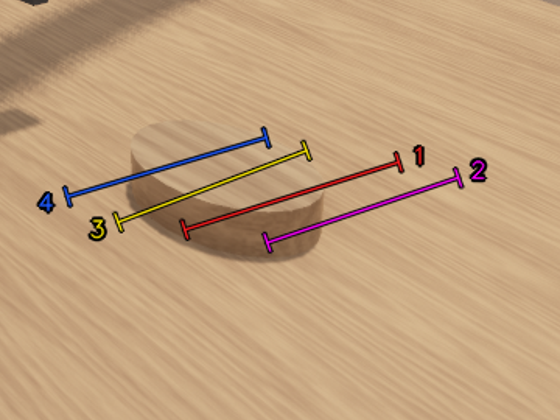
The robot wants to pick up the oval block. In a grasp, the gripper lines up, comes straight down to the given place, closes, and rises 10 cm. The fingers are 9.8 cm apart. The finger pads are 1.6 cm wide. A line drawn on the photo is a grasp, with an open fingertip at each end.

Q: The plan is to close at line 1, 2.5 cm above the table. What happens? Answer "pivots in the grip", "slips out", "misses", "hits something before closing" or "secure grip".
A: misses
